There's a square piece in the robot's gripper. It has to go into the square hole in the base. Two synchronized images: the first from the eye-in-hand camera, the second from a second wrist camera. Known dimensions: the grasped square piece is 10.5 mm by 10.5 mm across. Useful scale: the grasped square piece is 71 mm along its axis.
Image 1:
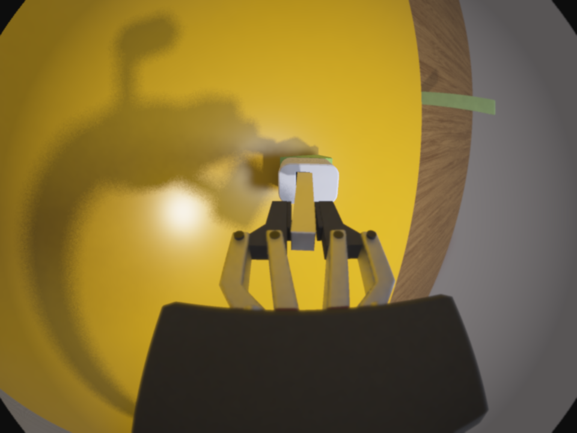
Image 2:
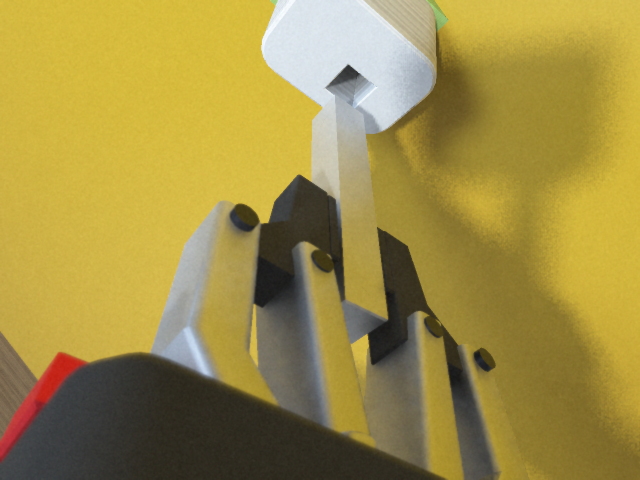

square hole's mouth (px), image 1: (302, 178)
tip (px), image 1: (304, 178)
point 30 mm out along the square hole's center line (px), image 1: (304, 189)
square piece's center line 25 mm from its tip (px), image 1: (304, 194)
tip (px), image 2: (337, 116)
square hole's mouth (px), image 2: (350, 88)
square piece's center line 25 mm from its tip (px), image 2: (340, 171)
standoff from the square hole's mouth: 12.1 mm
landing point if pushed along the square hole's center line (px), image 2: (341, 92)
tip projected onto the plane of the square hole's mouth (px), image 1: (303, 175)

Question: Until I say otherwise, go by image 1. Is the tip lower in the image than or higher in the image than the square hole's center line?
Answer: higher

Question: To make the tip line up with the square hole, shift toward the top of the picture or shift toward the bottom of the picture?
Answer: down

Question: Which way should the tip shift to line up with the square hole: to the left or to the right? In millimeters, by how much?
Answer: 1.0 mm left

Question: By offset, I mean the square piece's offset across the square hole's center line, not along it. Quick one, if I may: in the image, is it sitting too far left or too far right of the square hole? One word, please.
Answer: right

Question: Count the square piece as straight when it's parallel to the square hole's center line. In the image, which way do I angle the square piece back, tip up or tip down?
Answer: Tip down

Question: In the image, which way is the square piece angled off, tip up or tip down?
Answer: Tip up

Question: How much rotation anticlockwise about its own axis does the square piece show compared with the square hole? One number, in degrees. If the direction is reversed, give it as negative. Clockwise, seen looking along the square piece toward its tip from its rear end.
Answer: 1

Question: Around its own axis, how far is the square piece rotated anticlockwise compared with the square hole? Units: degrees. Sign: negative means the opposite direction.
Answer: 1

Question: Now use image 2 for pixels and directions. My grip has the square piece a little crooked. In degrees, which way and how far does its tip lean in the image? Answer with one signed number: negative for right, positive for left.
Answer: 7°

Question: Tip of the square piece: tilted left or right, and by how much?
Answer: Left by 7°
